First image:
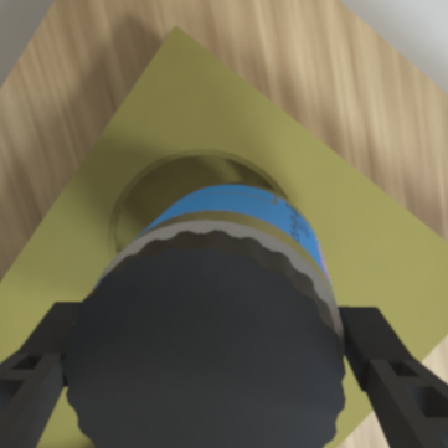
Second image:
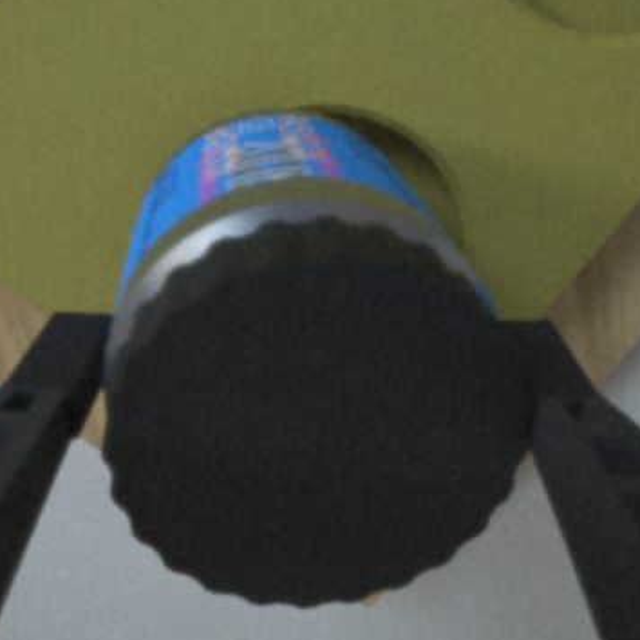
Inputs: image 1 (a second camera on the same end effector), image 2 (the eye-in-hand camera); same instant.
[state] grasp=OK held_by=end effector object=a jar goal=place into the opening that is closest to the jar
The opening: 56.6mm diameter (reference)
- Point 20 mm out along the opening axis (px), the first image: (201, 267)
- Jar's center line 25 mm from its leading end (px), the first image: (225, 295)
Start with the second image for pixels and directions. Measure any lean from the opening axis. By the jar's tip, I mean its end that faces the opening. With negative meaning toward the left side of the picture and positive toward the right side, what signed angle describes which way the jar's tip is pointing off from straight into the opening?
-7°
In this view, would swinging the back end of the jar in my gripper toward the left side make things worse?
No
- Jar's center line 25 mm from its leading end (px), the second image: (287, 297)
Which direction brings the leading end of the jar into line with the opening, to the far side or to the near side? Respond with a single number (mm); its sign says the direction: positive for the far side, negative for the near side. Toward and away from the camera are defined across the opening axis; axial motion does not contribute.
4.4
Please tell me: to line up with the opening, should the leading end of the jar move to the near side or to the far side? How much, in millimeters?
4.4 mm to the far side
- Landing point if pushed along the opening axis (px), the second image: (276, 231)
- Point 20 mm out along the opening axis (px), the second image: (327, 291)
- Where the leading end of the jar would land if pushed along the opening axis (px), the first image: (233, 260)
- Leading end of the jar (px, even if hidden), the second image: (275, 242)
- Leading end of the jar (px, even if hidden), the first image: (234, 267)
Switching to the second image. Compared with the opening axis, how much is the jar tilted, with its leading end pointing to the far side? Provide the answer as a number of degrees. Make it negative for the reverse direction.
-2
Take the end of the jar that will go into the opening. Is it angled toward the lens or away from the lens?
Toward the lens
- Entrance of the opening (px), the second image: (325, 254)
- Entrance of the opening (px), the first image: (203, 245)
